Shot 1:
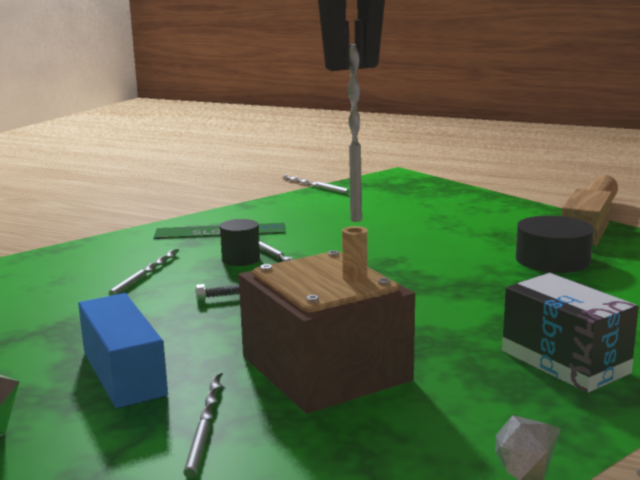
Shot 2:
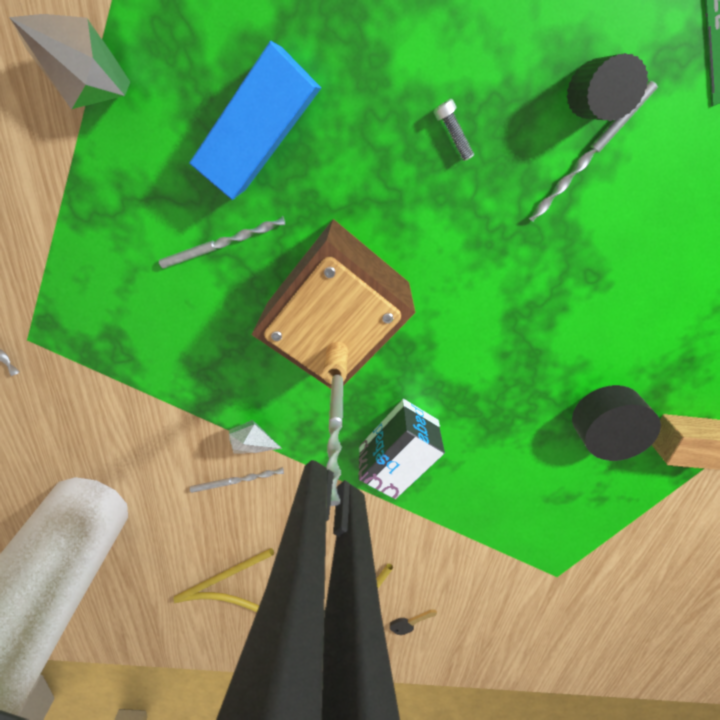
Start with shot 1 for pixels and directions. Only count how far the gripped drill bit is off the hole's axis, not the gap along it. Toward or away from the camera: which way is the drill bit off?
Away from the camera

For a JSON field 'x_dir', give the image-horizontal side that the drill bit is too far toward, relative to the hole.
right

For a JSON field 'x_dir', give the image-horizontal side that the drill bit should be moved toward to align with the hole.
left

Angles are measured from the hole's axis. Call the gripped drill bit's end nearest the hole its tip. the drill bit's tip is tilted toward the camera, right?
yes

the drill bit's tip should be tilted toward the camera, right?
no

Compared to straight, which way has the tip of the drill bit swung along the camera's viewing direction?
Toward the camera
